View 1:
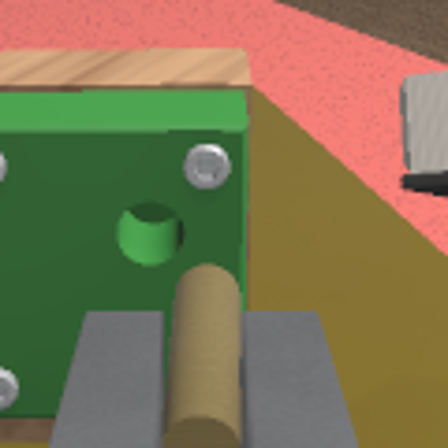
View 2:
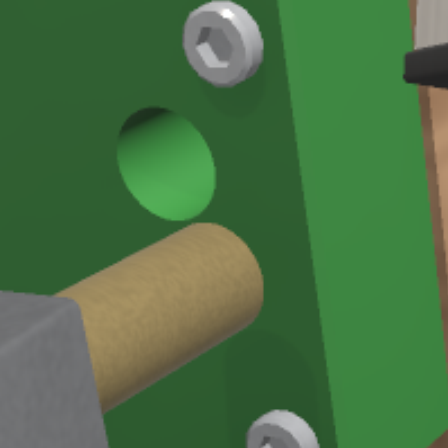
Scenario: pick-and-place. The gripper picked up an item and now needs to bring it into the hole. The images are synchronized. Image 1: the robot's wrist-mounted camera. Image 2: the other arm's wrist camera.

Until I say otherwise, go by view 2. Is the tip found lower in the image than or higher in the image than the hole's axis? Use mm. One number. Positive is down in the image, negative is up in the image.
9.2

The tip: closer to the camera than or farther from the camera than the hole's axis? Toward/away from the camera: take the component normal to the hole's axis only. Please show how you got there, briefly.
View 2: tip at [215, 277], hole at [165, 164]
View 1: tip at [207, 294], hole at [150, 233]
Let g be the gap along the axis, d the offset away from view 2's camera, and s the offset downward in view 2
s ≈ 9.2 mm
In view 2 it looks 0.8 mm out along the axis: 0.64 g + 0.77 d - 0.04 s = 0.8
In view 1 it looks 8.2 mm across the axis (right is positive): -0.85 d + 0.53 s = 8.2
Solving: g = 6.5 mm, d = -3.9 mm
=> closer

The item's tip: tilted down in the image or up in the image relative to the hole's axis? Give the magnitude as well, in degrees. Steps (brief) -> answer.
Tip at [215, 277]
10 mm back along its center line: [134, 323]
If it were straight, that would be at [137, 326]
The difference has a component of 4.2 px up in the image
At about 14.36 px/mm, that's 4.2 / 14.36 = 0.3 mm
Its rear end leans asin(0.3 / 10) = 2° that way, so its tip points down in the image
=> 2° down

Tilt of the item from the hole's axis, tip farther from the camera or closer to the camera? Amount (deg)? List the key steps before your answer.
Tip at [215, 277]
10 mm back along its center line: [134, 323]
If it were straight, that would be at [137, 326]
The difference has a component of 1.4 px farther from the camera
At about 10.45 px/mm, that's 1.4 / 10.45 = 0.1 mm
Its rear end leans asin(0.1 / 10) = 1° that way, so its tip points closer to the camera
=> 1° closer
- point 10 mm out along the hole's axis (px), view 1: [148, 260]
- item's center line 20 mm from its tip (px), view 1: [204, 355]
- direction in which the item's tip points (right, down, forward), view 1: [0.02, -0.44, 0.90]
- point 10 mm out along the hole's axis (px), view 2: [87, 204]
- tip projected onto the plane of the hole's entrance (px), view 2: [260, 249]
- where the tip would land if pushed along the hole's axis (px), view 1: [207, 277]

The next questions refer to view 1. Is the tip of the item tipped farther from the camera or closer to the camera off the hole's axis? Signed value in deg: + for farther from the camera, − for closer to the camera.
1
